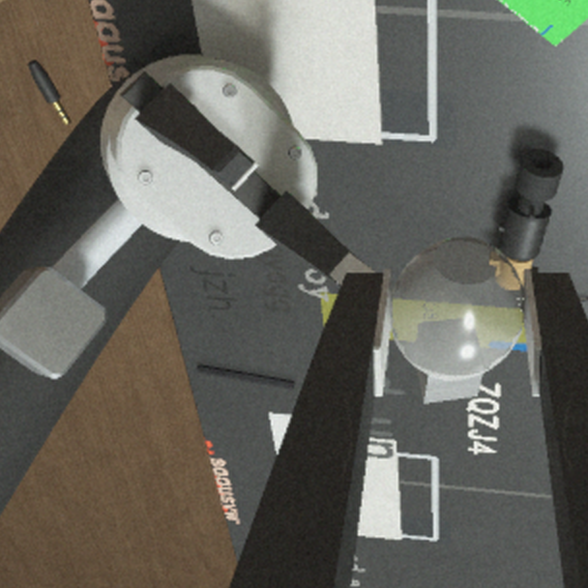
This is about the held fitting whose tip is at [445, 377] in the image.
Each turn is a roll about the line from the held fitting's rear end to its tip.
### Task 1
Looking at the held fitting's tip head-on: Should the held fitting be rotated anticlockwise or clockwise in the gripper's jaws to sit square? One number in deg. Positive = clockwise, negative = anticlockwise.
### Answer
-12
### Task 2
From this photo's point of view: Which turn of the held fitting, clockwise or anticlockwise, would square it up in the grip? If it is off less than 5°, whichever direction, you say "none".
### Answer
clockwise
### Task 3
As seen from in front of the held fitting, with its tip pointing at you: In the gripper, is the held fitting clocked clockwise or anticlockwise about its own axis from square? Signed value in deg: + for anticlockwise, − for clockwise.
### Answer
-12
